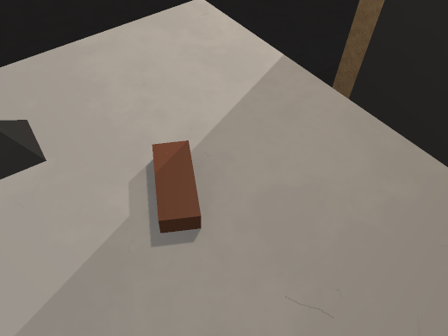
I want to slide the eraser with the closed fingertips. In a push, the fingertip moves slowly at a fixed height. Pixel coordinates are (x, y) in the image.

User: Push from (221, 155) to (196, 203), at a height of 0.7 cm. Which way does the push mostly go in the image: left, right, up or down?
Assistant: down

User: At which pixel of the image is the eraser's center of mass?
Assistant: (175, 184)

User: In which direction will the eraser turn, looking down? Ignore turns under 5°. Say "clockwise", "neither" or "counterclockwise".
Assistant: clockwise
